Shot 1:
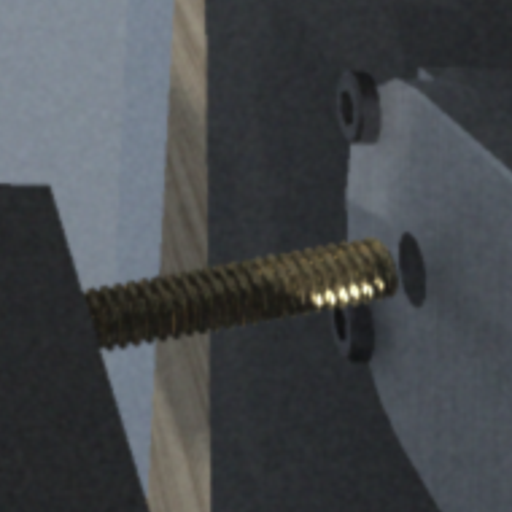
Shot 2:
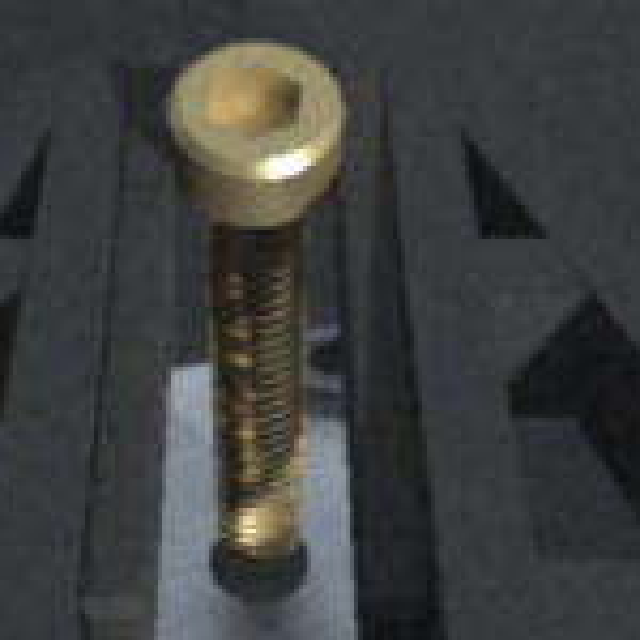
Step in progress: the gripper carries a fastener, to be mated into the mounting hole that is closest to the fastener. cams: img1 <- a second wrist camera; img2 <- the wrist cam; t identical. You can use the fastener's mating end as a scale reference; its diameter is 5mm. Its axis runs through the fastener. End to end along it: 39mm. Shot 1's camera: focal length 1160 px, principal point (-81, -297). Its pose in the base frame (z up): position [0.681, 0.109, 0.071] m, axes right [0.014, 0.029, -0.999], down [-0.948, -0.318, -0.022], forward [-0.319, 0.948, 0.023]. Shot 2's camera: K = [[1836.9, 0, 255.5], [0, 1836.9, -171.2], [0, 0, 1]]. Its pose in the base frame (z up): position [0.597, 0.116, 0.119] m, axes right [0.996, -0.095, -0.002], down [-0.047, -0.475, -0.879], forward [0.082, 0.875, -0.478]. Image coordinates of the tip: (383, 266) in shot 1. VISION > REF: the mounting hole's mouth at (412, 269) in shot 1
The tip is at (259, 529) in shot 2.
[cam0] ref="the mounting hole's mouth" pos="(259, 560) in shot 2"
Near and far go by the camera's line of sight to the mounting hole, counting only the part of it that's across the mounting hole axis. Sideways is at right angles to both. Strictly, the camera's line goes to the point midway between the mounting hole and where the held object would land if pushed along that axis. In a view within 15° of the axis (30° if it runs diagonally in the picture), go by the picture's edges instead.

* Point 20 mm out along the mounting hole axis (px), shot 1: (180, 261)
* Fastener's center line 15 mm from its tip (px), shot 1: (222, 296)
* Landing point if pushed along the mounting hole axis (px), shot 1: (411, 267)
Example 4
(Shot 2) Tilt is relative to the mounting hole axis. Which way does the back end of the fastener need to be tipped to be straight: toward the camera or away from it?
The back end needs to be tipped away from the camera.
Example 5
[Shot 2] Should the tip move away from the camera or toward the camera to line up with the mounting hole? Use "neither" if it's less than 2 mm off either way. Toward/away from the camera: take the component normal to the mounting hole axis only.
neither
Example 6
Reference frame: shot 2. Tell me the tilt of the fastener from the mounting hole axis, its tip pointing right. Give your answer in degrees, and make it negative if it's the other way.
0
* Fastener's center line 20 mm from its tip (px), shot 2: (257, 337)
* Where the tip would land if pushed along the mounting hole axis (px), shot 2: (259, 557)
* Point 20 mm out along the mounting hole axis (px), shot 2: (258, 302)
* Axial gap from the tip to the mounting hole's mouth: 2.4 mm
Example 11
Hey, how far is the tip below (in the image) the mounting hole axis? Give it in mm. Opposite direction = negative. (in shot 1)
-0.1
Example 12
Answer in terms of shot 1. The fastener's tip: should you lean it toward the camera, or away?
toward
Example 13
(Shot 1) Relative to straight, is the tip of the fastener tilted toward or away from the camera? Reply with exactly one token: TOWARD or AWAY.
AWAY
